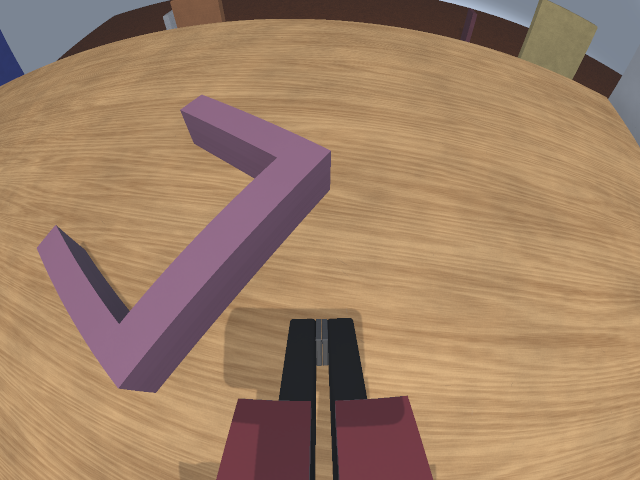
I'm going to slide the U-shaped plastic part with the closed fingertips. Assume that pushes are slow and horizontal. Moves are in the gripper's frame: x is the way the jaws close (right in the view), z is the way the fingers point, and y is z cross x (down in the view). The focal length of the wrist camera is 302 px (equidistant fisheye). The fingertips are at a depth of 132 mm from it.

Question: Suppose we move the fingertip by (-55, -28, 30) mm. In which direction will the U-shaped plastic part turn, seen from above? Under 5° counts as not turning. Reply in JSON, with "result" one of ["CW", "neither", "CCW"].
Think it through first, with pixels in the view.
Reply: The push goes from (321, 331) to (216, 252).
In the view, it goes mostly left.
The center of mass is at (186, 230). Projected to the push's height, it's at (191, 236).
The push's line passes through the center of mass.
Pushing left, through the center of mass, slides it with almost no turn.
Answer: {"result": "neither"}

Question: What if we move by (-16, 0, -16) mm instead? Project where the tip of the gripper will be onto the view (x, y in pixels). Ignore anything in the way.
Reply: (282, 354)

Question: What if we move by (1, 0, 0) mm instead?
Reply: (322, 331)

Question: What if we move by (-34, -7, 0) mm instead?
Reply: (246, 317)

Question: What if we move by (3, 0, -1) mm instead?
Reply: (328, 332)

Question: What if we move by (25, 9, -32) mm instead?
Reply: (387, 393)
